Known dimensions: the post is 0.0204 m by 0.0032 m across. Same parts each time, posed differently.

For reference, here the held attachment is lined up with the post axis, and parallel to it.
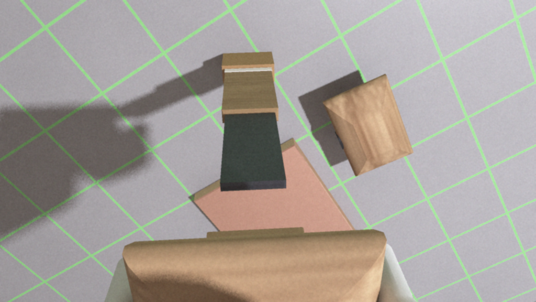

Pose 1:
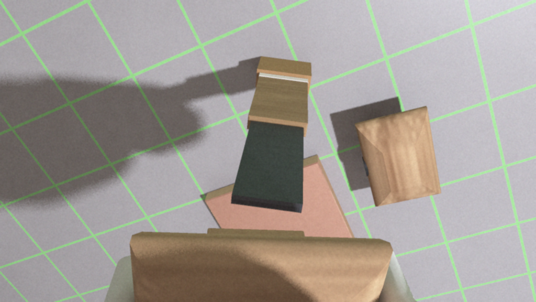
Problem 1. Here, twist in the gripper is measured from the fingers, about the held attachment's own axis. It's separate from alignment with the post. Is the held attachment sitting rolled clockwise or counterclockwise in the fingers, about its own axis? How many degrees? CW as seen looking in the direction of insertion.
6° clockwise
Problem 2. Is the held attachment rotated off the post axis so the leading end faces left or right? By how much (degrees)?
7° left
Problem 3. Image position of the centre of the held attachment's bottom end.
(255, 240)
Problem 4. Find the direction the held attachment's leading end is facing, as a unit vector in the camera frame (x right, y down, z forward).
[-0.06, -0.49, 0.87]

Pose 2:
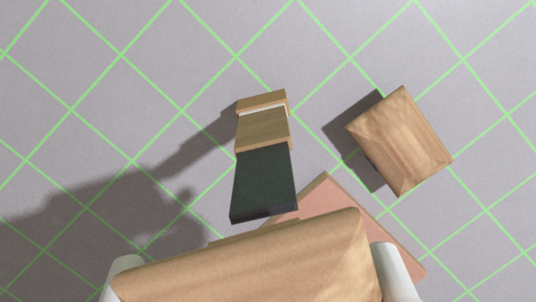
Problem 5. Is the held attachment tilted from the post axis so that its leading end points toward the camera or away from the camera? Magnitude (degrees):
8° toward
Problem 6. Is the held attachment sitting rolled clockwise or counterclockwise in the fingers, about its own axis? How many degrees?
16° counterclockwise
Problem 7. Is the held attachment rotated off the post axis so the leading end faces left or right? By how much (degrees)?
3° left
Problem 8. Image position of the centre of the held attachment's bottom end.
(257, 239)
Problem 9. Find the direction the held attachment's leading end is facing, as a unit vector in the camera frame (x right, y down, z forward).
[-0.06, -0.49, 0.87]

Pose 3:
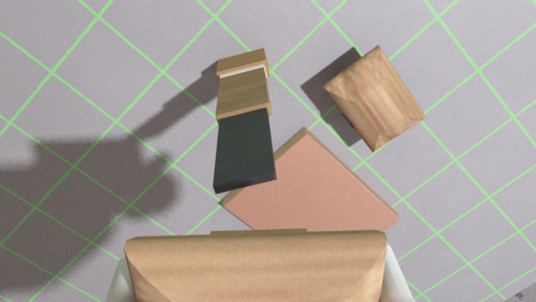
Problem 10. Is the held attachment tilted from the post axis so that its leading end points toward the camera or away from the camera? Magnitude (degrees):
1° away
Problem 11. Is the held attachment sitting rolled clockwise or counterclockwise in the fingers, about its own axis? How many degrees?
0°
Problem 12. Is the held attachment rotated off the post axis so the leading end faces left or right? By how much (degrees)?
2° right
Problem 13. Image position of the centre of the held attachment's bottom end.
(259, 240)
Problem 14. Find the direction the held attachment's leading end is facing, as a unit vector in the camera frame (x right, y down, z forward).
[-0.02, -0.47, 0.88]

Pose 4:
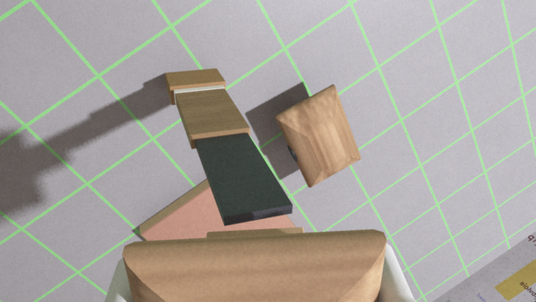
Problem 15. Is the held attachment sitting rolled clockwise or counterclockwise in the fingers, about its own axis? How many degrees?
0°
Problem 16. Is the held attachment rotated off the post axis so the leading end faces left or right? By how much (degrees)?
14° right
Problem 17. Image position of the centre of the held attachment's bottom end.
(255, 240)
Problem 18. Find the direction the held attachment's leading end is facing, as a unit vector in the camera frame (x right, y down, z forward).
[-0.06, -0.49, 0.87]

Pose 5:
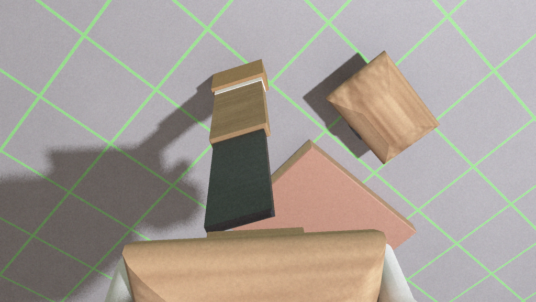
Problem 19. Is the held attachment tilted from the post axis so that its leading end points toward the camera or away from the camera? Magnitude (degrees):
0°
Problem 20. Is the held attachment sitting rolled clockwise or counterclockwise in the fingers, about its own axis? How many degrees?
0°
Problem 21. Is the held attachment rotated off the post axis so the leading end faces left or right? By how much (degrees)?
0°
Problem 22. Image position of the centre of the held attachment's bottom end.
(255, 240)
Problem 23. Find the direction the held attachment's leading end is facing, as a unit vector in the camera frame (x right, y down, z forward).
[-0.06, -0.48, 0.87]

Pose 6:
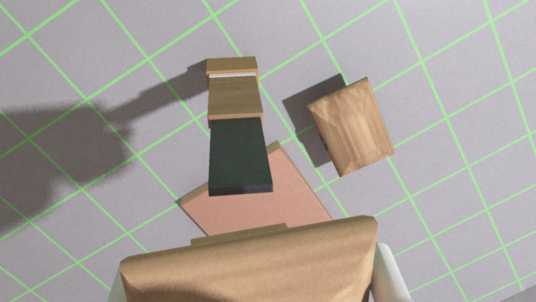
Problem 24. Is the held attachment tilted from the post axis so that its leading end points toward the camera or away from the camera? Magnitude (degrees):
0°
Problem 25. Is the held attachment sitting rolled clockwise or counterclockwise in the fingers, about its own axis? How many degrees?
0°
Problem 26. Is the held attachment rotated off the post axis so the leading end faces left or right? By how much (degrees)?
8° left
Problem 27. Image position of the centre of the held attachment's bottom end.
(239, 241)
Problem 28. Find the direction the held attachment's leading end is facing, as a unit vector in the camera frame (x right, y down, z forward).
[-0.24, -0.46, 0.85]

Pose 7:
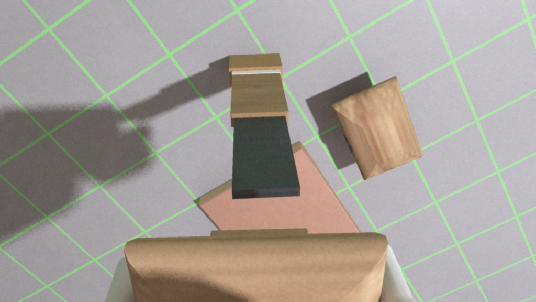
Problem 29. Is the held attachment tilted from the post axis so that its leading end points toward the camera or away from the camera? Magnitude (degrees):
0°
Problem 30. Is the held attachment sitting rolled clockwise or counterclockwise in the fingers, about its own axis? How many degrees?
0°
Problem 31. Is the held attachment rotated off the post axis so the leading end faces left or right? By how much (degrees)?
2° right
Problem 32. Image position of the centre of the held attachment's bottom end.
(259, 239)
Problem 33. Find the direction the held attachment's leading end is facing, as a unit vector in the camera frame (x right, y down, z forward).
[-0.01, -0.49, 0.87]
